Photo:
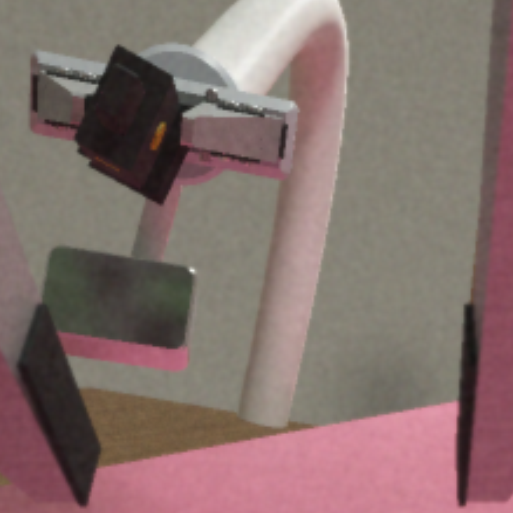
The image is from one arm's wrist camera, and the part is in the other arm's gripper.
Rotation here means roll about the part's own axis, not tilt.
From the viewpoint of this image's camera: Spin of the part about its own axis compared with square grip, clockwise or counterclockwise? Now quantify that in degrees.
Clockwise, 18.6 degrees

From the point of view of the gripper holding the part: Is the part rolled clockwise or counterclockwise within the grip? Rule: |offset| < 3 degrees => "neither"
Counterclockwise

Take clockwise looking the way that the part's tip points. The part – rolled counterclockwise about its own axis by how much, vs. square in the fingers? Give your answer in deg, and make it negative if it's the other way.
18.6
